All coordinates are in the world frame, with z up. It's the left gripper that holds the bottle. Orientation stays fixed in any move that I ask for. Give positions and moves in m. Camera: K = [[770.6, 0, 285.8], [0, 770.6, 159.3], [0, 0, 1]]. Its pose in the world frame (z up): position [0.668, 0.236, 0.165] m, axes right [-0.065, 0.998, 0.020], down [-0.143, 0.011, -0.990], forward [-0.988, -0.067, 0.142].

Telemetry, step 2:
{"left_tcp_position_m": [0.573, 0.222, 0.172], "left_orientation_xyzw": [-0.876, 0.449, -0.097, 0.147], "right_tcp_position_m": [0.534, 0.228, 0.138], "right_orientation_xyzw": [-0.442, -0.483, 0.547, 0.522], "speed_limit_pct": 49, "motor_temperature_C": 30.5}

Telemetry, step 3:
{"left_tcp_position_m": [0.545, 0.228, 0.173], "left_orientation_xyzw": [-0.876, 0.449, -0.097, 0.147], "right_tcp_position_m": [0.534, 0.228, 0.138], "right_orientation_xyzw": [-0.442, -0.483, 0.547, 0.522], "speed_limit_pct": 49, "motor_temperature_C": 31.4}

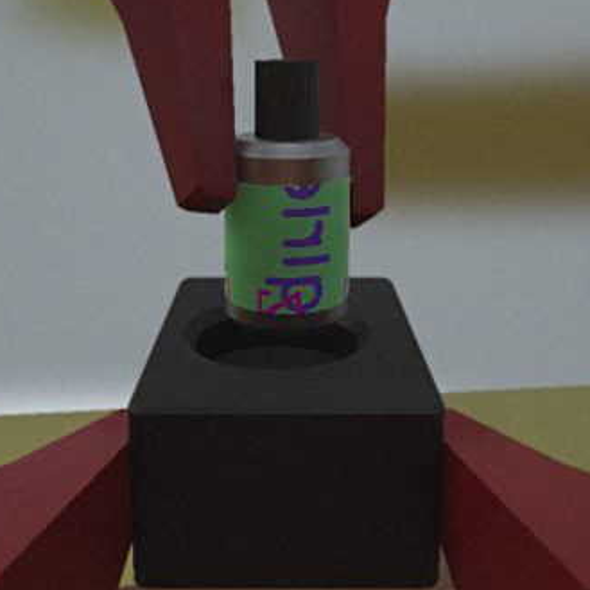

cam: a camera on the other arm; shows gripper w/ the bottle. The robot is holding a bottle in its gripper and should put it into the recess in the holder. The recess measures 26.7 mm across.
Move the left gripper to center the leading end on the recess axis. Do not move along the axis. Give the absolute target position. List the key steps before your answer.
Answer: Now at [0.545, 0.228, 0.173]
Move by [0.001, -0.002, 0.000]
x: 0.545 + 0.001 = 0.546
y: 0.228 - 0.002 = 0.226
z: 0.173 + 0.000 = 0.173
=> [0.546, 0.226, 0.173]

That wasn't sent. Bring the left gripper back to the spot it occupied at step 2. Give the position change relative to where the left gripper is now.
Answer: [0.028, -0.006, -0.001]
